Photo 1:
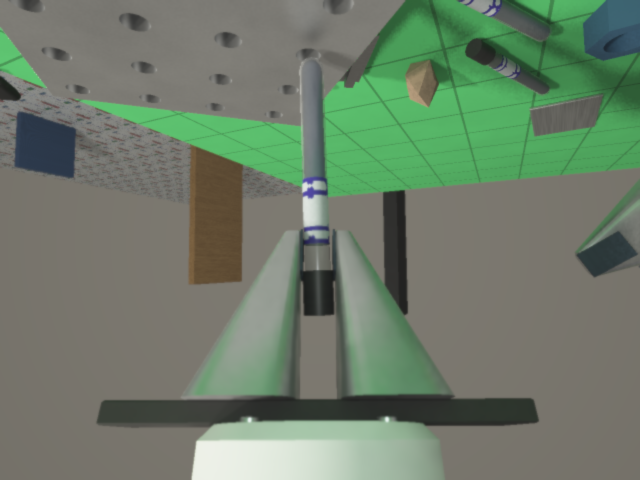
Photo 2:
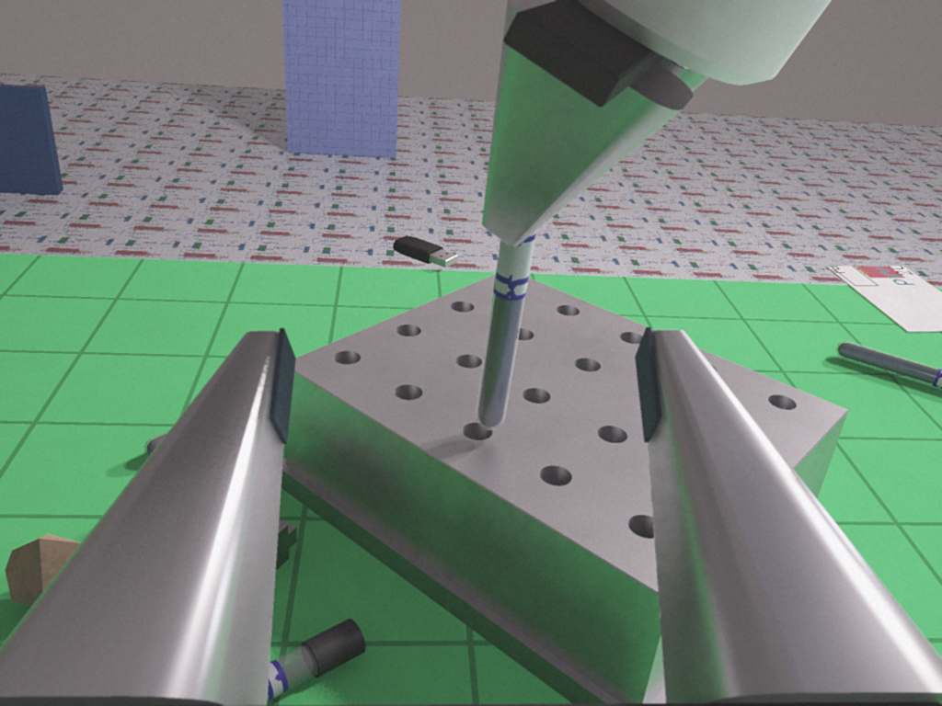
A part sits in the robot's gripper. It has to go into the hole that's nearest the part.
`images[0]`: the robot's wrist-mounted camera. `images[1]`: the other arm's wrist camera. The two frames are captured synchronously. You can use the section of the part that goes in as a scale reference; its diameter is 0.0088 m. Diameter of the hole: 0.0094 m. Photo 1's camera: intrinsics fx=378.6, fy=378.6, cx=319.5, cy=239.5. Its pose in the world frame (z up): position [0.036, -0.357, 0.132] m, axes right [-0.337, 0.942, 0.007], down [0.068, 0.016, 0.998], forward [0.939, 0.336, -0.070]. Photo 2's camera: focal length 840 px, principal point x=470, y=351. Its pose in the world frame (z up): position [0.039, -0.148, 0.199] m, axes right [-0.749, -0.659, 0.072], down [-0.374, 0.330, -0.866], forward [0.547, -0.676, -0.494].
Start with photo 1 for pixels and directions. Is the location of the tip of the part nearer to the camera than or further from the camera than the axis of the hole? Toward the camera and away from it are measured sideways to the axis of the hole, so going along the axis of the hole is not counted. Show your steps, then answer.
Photo 1: tip at x=311, y=59, hole at x=308, y=55
Photo 2: tip at x=488, y=426, hole at x=477, y=431
Let g be the gap along the axis, d the offset away from photo 1's camera, and s the offset to the right in photo 1
s ≈ 1.1 mm
In photo 1 it looks 1.3 mm out along the axis: 0.87 g + 0.5 d = 1.3
In photo 2 it looks 3.2 mm across the axis (right is positive): -0.94 d - 0.33 s = 3.2
Solving: g = 3.7 mm, d = -3.8 mm
So: nearer
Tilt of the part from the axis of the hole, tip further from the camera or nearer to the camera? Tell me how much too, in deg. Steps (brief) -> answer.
If it were straight, the part would be seen about 61° from end-on
It's seen about 57° from end-on
Its back end leans 61 - 57 = 4° nearer to the camera, so its tip points further from the camera
So: further, 4°
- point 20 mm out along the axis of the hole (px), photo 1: x=308, y=106
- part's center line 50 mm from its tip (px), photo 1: x=315, y=191
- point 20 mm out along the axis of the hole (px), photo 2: x=482, y=375
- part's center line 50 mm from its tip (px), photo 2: x=511, y=279
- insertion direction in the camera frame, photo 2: [-0.07, 0.87, 0.49]
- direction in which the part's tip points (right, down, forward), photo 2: [-0.11, 0.84, 0.53]
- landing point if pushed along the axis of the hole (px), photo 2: x=487, y=436
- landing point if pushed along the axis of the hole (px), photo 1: x=311, y=49
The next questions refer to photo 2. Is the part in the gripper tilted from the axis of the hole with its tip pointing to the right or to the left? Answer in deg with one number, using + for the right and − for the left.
-2
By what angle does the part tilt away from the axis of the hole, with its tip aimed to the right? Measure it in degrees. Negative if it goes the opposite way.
-2
